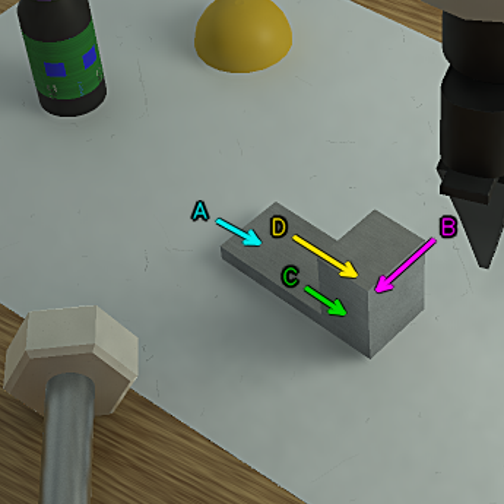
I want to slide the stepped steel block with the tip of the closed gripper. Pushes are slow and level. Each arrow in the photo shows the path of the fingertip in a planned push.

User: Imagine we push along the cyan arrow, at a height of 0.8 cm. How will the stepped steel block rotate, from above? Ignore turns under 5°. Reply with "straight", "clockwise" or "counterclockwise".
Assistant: straight

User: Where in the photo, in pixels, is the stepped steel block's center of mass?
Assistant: (349, 277)

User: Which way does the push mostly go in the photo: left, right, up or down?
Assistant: right

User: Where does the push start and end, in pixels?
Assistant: From (218, 221) to (258, 242)
